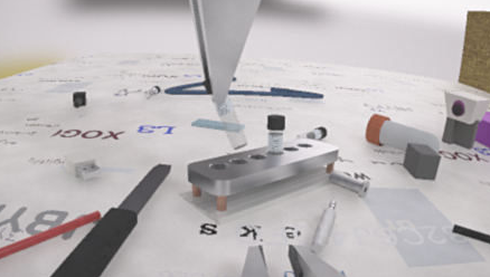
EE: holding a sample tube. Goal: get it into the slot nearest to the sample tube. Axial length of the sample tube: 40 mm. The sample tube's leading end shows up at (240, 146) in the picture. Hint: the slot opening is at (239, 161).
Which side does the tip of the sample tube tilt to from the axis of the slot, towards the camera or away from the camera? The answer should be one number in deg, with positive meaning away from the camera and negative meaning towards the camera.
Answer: -3
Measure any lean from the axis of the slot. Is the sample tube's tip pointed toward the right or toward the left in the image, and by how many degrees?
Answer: Toward the right, 23°
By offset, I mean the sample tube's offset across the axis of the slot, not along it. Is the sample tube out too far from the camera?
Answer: No
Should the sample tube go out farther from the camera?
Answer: Yes
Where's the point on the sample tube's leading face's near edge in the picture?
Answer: (240, 148)
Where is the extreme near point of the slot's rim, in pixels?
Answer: (239, 164)
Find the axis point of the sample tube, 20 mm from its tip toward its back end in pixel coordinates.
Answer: (226, 112)
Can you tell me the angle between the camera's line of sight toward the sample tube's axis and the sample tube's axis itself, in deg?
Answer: 79°
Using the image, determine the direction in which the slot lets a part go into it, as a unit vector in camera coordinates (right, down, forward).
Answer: [0.00, 0.95, 0.30]
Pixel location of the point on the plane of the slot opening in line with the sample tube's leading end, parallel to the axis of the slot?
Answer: (240, 163)
